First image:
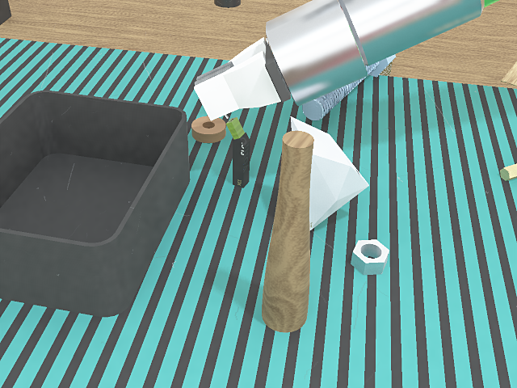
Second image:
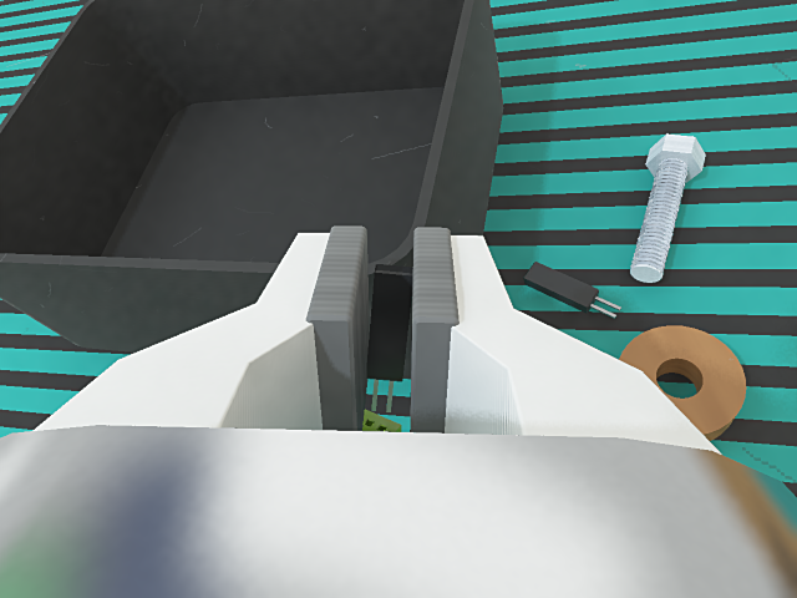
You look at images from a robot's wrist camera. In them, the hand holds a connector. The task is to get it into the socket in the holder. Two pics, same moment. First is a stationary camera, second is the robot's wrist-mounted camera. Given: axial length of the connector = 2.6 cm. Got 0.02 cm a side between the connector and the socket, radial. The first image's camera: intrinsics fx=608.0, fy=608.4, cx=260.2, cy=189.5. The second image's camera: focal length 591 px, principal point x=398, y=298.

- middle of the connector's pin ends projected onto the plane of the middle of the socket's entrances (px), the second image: x=381, y=419

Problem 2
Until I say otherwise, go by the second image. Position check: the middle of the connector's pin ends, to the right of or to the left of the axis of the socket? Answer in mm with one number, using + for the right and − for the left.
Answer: 1

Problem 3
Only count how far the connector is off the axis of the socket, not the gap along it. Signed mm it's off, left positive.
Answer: -1 mm
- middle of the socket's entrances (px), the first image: x=231, y=120
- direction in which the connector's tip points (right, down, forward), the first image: [0.58, 0.78, 0.25]
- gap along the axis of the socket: 2 mm
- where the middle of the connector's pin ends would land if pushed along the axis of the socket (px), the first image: x=229, y=120
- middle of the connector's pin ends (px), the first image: x=228, y=118
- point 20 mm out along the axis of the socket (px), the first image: x=217, y=93

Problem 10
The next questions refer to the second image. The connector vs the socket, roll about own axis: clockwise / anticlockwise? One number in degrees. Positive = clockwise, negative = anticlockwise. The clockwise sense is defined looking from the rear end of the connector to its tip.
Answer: -29

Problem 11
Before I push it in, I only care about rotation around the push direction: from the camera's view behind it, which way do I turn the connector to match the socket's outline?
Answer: Clockwise
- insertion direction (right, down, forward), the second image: [0.00, 0.84, 0.54]

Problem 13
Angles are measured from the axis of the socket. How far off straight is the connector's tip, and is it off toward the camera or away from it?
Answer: 10°, toward the camera

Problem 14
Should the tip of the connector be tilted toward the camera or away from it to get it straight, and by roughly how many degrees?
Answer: Away from the camera, 10°
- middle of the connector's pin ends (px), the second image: x=381, y=410
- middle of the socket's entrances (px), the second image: x=375, y=425

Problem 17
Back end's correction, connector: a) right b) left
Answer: b

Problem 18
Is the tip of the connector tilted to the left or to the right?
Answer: The tip is tilted to the left.

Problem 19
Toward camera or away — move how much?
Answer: 1 mm toward the camera.

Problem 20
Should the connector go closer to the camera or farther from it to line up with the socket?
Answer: Closer

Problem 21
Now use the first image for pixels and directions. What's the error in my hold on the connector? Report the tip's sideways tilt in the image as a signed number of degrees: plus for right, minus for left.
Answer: 10°

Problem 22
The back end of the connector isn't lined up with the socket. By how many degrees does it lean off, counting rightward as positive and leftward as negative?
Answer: -10°
